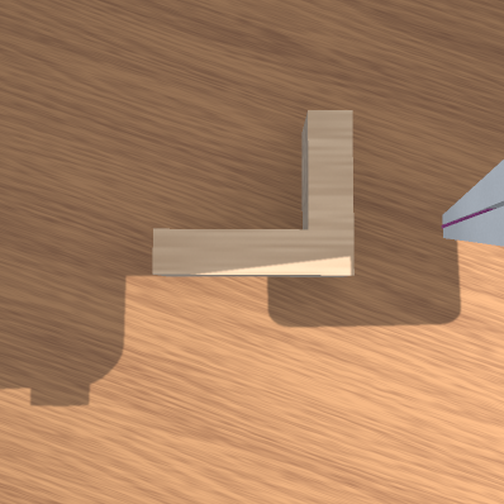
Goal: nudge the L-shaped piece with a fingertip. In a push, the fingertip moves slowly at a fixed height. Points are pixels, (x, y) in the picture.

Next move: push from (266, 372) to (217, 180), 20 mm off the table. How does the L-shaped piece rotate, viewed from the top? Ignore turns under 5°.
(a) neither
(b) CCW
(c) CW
c
